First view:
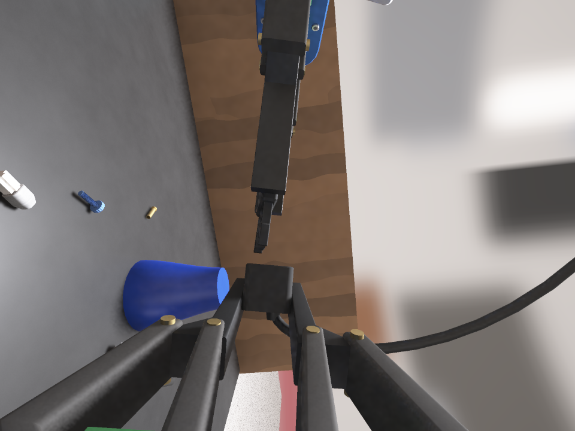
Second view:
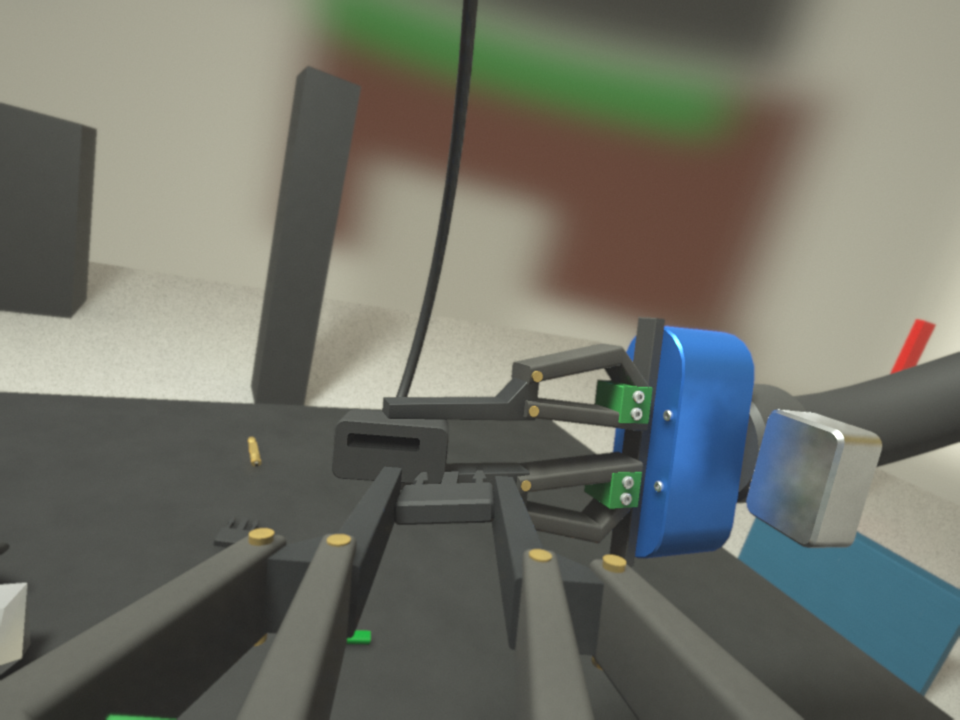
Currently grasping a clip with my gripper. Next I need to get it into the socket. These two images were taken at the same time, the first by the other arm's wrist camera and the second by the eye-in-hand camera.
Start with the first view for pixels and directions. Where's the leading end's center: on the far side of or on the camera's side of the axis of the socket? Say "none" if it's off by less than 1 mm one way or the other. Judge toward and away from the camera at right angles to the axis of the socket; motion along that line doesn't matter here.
Camera's side

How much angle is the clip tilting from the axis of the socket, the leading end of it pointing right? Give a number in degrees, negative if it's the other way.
-2

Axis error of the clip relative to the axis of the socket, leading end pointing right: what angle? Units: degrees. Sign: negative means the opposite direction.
-2

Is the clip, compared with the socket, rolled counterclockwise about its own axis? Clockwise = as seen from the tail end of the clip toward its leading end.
Yes

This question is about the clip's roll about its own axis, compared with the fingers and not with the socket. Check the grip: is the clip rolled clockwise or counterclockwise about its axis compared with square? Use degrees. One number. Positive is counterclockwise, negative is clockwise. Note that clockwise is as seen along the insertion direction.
+7

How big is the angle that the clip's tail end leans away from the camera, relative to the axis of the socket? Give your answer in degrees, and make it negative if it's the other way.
+5

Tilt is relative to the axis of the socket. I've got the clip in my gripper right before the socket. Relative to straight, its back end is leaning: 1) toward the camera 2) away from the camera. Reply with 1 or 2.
2
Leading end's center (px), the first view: (259, 249)
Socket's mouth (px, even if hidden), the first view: (277, 267)
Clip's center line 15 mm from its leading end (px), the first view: (264, 218)
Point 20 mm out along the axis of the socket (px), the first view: (280, 231)
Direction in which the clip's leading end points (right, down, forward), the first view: [-0.11, 0.95, -0.30]
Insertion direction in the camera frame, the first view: [-0.08, 0.97, -0.22]
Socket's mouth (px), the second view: (383, 442)
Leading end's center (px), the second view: (451, 476)
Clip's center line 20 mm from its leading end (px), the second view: (447, 494)
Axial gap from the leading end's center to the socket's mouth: 6.6 mm
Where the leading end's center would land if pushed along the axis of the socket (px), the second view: (451, 471)
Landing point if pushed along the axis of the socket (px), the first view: (258, 263)

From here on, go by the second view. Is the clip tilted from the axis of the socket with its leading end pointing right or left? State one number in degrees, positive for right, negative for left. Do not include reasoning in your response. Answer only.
+5

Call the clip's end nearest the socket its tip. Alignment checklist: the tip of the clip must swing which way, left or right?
left
